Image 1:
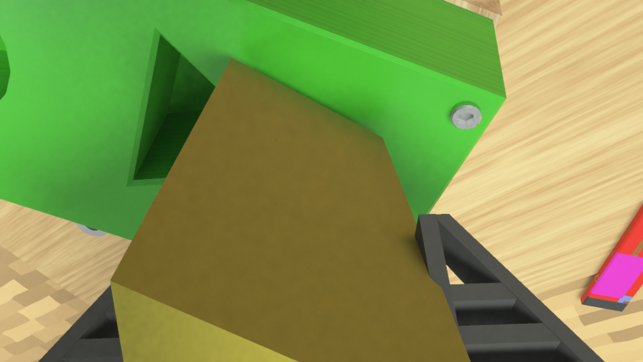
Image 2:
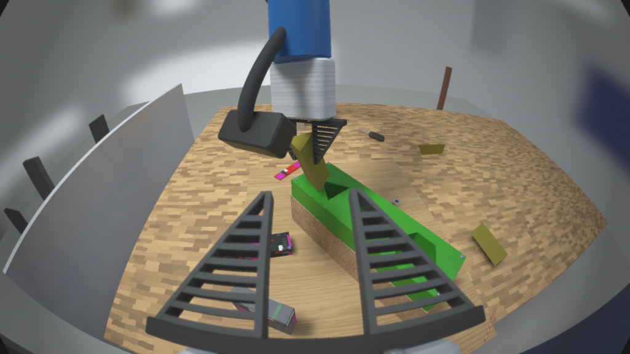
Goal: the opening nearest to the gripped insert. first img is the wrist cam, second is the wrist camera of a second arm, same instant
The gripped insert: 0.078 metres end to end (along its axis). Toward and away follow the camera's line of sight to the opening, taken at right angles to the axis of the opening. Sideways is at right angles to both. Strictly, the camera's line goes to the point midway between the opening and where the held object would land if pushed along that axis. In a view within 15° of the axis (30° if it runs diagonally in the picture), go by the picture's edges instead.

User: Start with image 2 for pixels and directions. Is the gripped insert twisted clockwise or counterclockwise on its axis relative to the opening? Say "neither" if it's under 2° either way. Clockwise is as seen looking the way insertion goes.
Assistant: counterclockwise

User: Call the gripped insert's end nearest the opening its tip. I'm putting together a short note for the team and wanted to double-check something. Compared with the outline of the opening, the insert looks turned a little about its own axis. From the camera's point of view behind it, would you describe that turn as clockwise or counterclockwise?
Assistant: Counterclockwise

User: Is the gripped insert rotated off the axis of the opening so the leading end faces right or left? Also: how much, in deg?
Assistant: right, 16°

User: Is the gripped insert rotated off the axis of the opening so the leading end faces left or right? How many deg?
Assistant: right, 16°

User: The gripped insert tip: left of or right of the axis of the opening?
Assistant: left

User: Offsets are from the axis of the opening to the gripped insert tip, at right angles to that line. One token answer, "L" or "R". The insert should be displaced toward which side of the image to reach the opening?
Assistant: R

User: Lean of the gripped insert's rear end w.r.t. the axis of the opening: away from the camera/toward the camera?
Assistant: toward

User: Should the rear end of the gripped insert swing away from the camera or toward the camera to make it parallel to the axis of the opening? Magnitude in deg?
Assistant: away, 14°

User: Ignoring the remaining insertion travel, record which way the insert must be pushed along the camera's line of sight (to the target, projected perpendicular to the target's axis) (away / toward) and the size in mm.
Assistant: Toward, 4 mm
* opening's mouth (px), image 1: (197, 135)
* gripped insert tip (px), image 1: (286, 140)
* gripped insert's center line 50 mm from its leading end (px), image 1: (276, 273)
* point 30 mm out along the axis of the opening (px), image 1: (150, 242)
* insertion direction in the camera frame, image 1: [0.12, -0.66, 0.74]
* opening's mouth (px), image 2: (333, 188)
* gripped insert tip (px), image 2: (318, 182)
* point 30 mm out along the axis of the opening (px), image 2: (335, 170)
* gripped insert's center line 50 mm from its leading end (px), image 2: (307, 157)
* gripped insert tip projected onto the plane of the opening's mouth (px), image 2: (318, 185)
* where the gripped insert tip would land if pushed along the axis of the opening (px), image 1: (291, 121)

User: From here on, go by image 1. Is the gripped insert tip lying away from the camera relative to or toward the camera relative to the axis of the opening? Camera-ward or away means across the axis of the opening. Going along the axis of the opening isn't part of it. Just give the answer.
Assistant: toward
